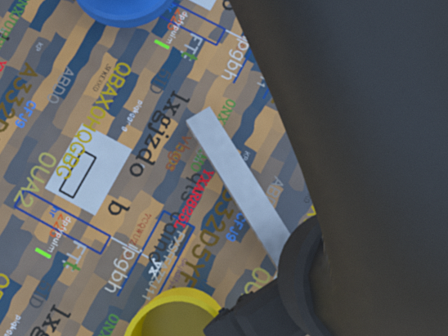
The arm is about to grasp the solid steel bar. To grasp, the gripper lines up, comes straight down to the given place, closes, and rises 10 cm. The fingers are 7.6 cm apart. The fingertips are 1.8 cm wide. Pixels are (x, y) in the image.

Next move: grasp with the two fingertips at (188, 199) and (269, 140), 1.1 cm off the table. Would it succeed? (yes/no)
yes
